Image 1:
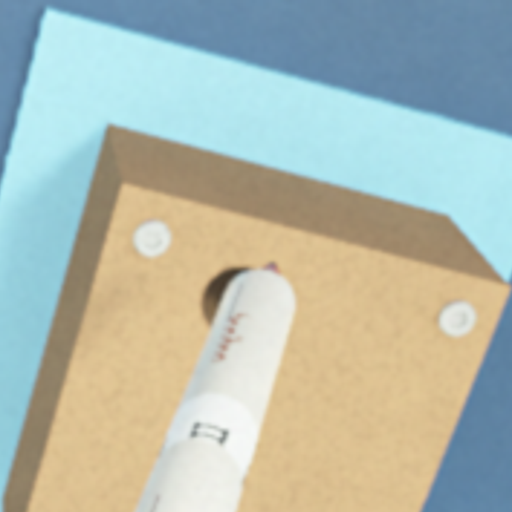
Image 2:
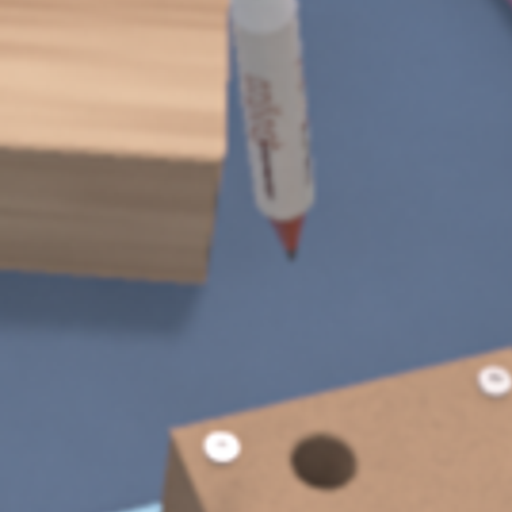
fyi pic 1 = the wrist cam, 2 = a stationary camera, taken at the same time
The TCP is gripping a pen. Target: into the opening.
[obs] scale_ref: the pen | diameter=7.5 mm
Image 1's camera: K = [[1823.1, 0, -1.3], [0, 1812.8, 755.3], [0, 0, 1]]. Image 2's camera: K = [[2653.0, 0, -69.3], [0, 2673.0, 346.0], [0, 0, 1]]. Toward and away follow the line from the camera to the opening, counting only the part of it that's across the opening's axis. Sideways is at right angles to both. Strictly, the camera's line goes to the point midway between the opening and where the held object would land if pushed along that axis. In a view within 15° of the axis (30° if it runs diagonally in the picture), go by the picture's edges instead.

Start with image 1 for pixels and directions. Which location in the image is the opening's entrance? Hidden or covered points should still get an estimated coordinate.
x=237, y=303

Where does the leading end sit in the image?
x=273, y=264

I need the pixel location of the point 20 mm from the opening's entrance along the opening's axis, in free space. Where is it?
x=256, y=351

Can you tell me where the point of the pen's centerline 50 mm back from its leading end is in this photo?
x=219, y=416

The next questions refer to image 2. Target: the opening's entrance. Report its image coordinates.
x=324, y=461

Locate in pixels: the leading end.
x=292, y=258

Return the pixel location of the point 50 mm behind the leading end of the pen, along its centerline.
x=266, y=31

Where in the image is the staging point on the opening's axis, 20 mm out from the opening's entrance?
x=343, y=374

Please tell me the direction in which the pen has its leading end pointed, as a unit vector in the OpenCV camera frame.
[0.18, 0.50, 0.85]

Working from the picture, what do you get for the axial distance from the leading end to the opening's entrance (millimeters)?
30.4 mm

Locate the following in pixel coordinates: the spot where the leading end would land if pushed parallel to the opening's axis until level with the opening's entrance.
x=267, y=395

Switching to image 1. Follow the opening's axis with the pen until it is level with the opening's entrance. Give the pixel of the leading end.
x=242, y=199

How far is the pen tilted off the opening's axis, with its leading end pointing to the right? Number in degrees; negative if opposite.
11.7

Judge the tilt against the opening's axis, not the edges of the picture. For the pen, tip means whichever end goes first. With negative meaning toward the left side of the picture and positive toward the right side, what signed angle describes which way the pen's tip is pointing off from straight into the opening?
+11.7°

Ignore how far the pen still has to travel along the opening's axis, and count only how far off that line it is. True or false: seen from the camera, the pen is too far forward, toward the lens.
True

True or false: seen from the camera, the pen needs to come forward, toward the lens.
False

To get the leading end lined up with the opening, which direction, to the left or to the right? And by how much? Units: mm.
Left, 5.6 mm

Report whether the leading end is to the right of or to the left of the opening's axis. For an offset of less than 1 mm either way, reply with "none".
Right

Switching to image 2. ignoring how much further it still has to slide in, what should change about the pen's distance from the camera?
make it closer

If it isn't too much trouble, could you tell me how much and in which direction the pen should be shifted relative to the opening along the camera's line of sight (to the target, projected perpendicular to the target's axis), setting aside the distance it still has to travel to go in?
9.2 mm toward the camera
